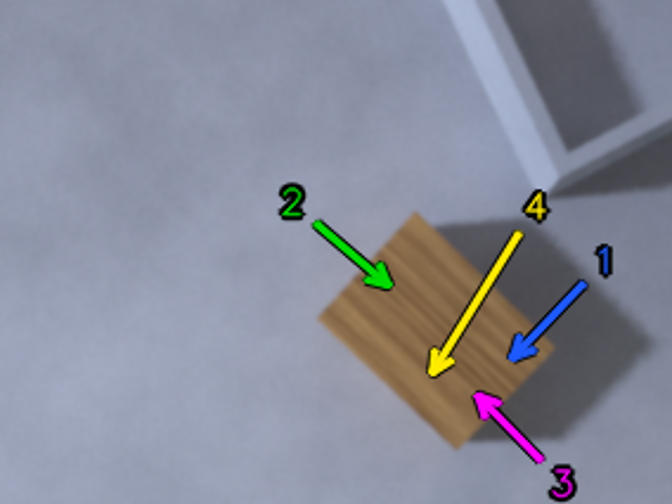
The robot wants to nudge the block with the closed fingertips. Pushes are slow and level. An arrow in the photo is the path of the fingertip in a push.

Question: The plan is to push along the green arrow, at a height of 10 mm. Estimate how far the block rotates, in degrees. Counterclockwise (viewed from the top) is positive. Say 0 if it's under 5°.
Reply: 0
